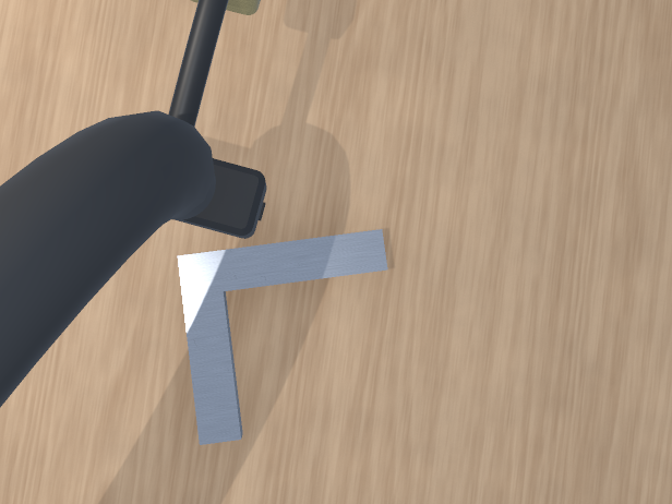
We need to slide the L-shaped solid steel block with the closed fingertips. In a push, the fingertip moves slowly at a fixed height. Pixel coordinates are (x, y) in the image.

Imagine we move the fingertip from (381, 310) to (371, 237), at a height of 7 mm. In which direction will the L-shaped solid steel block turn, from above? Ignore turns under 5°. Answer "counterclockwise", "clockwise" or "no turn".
counterclockwise
